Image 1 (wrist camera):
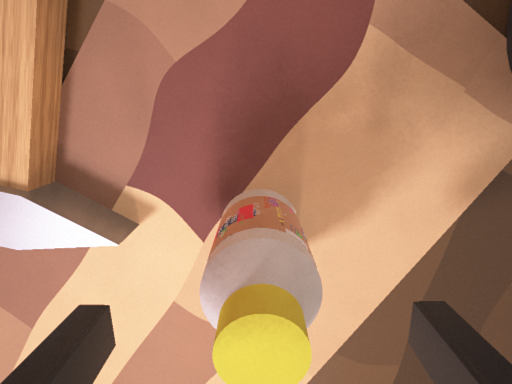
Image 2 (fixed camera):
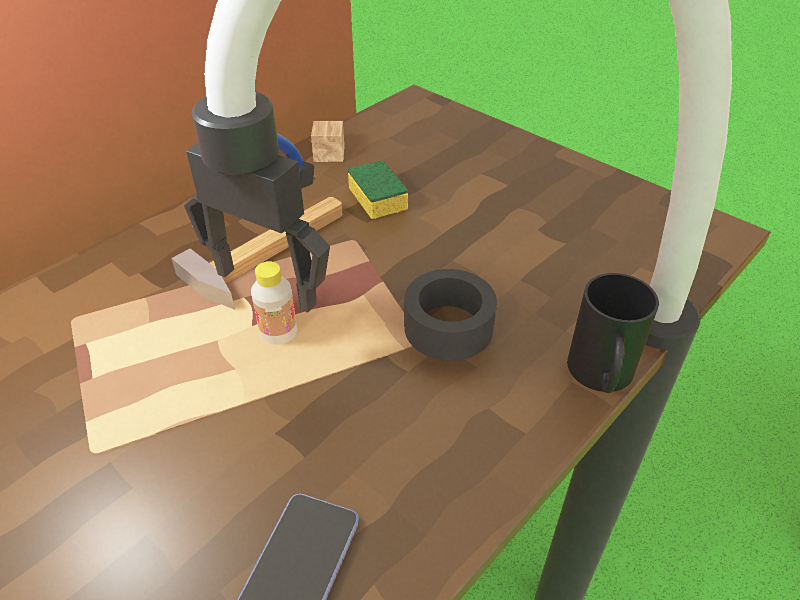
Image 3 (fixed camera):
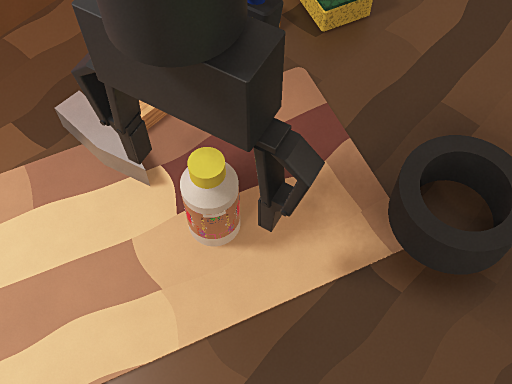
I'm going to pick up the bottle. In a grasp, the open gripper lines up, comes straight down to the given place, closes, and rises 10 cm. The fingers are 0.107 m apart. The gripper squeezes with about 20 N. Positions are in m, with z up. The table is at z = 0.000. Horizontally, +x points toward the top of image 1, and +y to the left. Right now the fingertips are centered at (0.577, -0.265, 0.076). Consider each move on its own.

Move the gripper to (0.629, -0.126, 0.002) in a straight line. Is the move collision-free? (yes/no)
no

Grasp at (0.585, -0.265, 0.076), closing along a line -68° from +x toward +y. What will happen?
It's held firmly, and lifts cleanly.

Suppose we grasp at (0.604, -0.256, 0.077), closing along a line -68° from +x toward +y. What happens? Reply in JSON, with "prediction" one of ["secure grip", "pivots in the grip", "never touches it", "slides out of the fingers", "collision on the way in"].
{"prediction": "slides out of the fingers"}

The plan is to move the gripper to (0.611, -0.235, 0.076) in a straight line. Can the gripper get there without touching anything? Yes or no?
Yes

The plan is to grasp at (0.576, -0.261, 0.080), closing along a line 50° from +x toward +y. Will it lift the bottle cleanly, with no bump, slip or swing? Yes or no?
Yes

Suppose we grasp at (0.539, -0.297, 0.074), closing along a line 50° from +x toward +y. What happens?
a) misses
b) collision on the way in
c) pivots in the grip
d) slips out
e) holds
b
